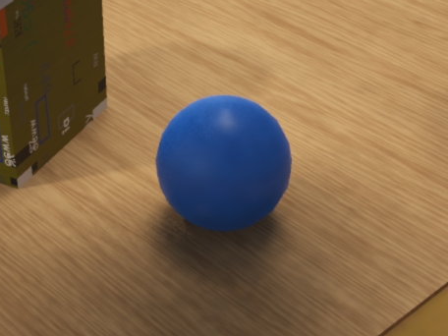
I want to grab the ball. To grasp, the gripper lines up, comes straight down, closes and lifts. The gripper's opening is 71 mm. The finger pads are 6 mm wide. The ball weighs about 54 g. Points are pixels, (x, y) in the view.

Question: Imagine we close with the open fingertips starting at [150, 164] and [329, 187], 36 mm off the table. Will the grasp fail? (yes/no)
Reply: yes
